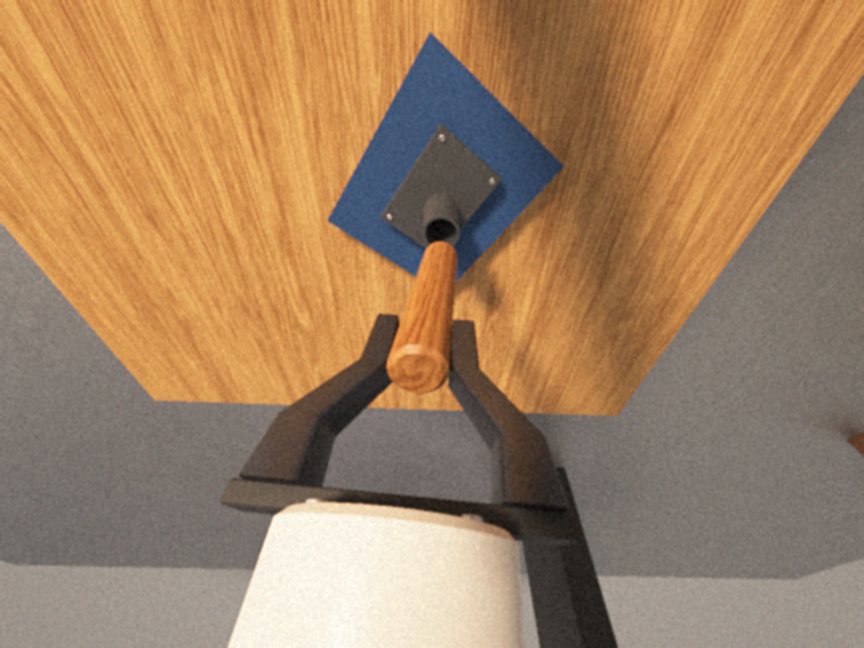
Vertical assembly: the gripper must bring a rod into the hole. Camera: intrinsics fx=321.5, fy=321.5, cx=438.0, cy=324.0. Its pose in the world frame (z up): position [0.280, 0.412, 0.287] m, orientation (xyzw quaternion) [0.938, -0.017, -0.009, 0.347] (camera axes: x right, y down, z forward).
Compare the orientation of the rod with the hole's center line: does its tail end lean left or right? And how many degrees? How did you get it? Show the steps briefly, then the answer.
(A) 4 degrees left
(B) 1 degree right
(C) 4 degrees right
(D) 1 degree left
Leading end at (440, 257)
50 mm back along its center line: (433, 293)
If it were straight, that would be at (440, 309)
The difference has a component of 7.4 px left
At about 2.15 px/mm, that's 7.4 / 2.15 = 3.4 mm
Its tail end leans asin(3.4 / 50) = 4° that way, so its leading end points right
So: A
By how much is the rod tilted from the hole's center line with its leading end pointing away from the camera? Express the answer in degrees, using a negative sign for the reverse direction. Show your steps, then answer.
If it were straight, the rod would be seen about 29° from end-on
It's seen about 20° from end-on
Its tail end leans 29 - 20 = 9° closer to the camera, so its leading end points farther from the camera
So: 9
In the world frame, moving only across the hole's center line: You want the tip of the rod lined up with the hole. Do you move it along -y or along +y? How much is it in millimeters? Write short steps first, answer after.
Move right ≈ 0.2 mm, along [1.00, -0.03, 0.00]
Move farther from the camera ≈ 3.9 mm, along [-0.03, -1.00, 0.00]
y: 0.2 × -0.03 + 3.9 × -1.0 = -3.9 mm
So: 3.9 mm -y
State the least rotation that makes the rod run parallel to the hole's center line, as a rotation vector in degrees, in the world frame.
[10, 4, 0]
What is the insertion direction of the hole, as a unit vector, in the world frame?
[0.00, 0.00, -1.00]
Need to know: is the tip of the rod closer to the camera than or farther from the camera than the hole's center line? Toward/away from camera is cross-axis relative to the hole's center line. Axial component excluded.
closer
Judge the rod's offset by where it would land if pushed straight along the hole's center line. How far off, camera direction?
3.9 mm too close to the camera.
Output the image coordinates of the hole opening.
(441, 233)
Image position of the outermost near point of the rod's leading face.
(440, 244)
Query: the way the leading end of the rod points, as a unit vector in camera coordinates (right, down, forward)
[0.07, -0.51, 0.85]
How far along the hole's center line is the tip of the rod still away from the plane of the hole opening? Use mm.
39.7 mm
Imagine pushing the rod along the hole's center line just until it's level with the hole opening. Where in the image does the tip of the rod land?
(440, 228)
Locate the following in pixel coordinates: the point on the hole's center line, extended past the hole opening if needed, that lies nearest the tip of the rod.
(441, 262)
